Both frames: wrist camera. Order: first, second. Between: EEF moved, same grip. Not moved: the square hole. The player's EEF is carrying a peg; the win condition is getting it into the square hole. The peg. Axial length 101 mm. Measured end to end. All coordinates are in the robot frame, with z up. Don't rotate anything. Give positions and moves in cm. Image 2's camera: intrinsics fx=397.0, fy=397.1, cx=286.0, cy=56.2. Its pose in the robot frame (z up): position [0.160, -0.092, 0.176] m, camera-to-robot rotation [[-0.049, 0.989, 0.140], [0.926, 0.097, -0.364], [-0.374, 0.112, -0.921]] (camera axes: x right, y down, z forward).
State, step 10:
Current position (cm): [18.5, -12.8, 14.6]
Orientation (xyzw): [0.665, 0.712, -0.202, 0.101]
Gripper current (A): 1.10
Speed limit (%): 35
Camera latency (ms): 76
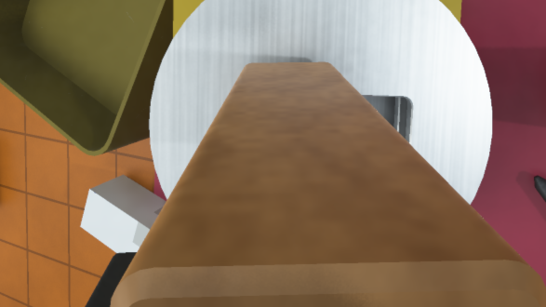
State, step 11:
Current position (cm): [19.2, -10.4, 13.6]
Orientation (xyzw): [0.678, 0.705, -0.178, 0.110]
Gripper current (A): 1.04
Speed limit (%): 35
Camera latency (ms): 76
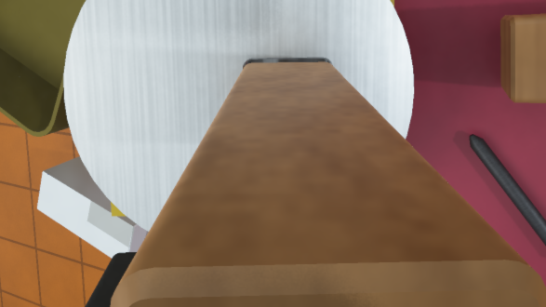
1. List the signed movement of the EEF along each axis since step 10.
[0.7, 2.4, -1.0]
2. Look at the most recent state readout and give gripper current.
1.04 A
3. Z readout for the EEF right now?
13.6
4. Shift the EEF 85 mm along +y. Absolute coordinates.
[19.2, -1.9, 13.6]
